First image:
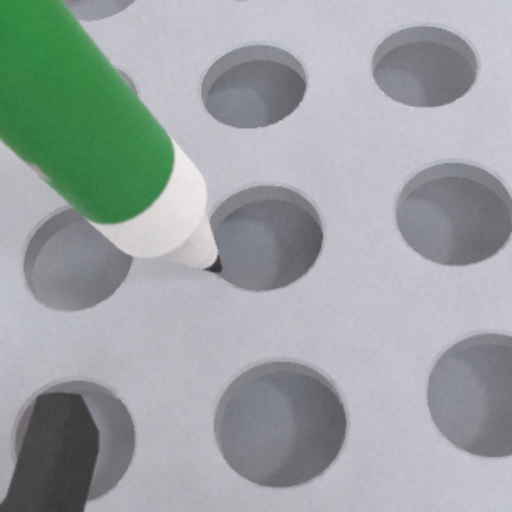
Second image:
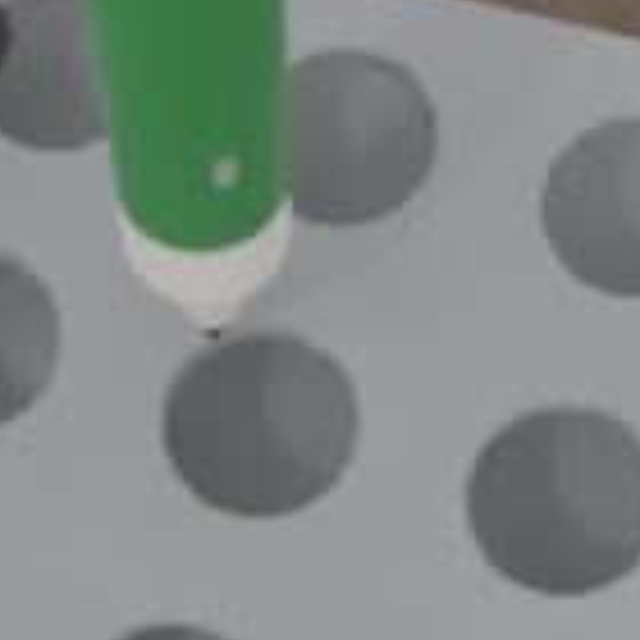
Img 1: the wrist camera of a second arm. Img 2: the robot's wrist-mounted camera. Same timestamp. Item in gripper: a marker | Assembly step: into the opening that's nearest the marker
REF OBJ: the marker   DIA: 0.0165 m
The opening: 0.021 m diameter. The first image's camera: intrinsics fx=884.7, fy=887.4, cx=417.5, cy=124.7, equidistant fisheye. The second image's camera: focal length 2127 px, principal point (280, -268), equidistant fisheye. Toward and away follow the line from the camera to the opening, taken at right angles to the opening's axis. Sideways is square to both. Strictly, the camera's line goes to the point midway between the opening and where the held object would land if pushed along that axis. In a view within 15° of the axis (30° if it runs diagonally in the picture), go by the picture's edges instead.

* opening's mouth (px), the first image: (262, 234)
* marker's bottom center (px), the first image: (217, 269)
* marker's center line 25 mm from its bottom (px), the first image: (149, 199)
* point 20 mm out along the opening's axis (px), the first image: (245, 171)
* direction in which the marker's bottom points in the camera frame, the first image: [0.21, 0.53, 0.82]
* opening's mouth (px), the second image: (259, 421)
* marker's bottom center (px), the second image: (214, 332)
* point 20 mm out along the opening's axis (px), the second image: (247, 384)
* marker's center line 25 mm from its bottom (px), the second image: (205, 220)
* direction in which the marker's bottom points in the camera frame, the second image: [0.01, 0.67, 0.74]
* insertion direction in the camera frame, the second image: [0.05, 0.48, 0.87]
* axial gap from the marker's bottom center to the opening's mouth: 3 mm
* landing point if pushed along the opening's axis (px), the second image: (216, 337)
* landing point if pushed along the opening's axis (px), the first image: (220, 276)
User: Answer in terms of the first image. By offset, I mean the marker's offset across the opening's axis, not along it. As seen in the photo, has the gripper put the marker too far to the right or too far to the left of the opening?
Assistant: It has put it too far to the left.
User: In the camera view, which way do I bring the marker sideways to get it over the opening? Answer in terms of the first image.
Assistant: To the right
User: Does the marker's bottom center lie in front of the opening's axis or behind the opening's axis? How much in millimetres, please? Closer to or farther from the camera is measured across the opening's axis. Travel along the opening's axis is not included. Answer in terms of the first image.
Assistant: 5 mm in front
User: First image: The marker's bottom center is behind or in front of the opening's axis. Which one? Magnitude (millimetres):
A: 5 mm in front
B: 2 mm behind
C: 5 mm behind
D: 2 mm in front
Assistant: A
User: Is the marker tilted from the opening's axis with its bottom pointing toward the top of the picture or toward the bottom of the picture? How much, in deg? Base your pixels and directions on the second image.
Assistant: 13.2° down
